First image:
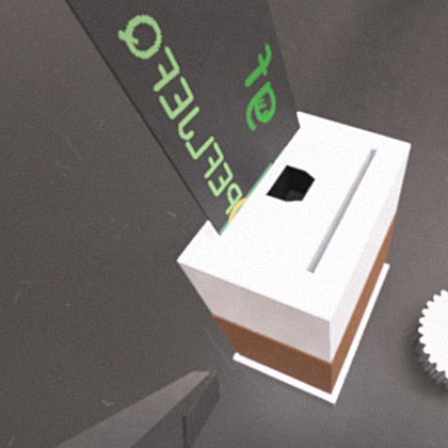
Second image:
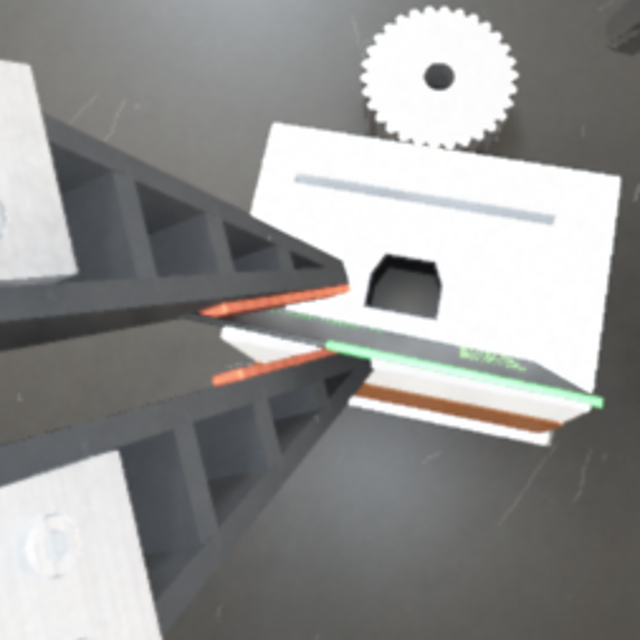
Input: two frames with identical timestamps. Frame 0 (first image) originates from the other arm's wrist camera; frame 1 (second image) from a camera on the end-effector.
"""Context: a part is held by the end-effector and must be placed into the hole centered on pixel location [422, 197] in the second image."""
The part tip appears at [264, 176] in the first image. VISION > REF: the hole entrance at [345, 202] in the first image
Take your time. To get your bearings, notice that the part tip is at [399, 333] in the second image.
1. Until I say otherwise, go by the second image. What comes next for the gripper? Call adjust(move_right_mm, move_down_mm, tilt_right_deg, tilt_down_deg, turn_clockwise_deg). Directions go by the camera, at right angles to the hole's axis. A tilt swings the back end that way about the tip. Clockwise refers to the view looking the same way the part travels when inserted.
adjust(5.3, -28.7, 2, -10, -1)
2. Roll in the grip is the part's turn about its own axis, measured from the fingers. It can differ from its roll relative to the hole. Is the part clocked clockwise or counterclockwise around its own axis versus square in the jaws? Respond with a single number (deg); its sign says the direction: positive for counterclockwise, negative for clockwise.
-27
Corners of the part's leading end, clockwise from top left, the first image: [297, 129], [299, 130], [223, 233], [221, 232]
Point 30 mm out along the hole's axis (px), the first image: [349, 125]
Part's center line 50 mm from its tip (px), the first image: [197, 14]
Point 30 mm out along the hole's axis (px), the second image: [419, 146]
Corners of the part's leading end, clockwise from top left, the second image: [277, 306], [527, 358], [526, 362], [276, 310]
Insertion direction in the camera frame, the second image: [0.10, 0.28, 0.95]
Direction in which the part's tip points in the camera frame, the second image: [0.14, 0.11, 0.98]
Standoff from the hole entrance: 0.3 mm
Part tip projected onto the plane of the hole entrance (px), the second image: [399, 334]
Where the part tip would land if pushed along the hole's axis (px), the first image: [264, 177]
